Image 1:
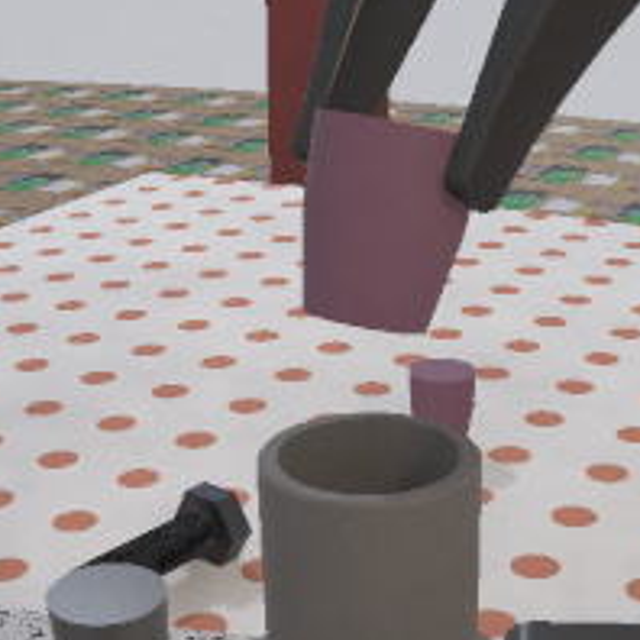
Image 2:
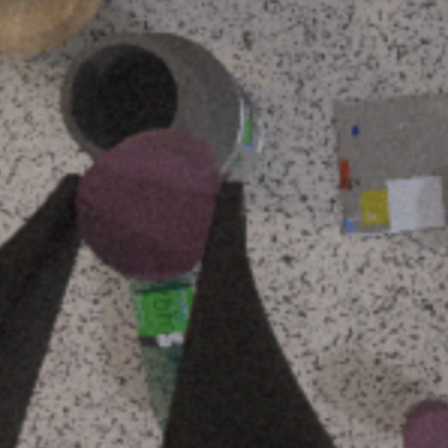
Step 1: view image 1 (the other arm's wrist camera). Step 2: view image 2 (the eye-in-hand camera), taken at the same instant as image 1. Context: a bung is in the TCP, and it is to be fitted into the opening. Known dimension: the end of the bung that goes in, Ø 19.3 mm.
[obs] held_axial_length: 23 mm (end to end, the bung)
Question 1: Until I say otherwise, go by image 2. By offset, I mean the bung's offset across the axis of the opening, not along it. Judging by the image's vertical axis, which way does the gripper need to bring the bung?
Up
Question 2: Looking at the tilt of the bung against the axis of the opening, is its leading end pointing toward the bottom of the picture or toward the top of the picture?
up
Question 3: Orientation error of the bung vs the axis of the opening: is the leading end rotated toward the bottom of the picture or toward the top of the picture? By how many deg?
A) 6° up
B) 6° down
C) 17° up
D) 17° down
C
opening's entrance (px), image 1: [369, 454]
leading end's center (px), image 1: [364, 321]
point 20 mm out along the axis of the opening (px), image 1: [367, 277]
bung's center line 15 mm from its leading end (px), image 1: [387, 195]
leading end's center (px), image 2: [175, 171]
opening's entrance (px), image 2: [123, 98]
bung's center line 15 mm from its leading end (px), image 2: [157, 197]
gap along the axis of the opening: 9.4 mm
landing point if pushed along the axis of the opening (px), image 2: [184, 172]
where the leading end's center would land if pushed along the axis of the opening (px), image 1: [365, 394]
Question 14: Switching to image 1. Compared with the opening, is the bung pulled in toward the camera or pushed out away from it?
Pushed out
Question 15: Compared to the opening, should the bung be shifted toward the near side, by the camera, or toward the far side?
Toward the near side, 17.3 mm.
